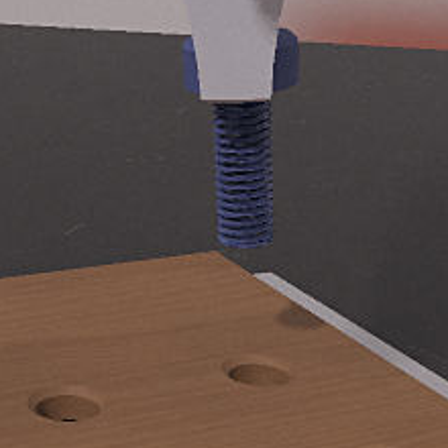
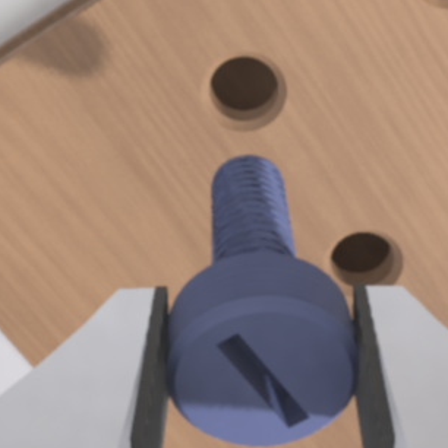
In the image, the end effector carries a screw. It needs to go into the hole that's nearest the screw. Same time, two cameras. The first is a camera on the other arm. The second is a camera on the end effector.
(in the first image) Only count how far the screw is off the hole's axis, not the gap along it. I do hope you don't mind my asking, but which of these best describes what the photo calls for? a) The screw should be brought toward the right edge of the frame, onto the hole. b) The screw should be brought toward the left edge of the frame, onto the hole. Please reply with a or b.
a
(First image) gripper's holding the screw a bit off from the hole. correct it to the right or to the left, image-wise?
to the right
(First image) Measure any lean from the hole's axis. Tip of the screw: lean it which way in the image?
Left
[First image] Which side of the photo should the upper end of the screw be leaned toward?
The right.
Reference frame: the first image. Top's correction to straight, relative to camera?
2.4° away from the camera.
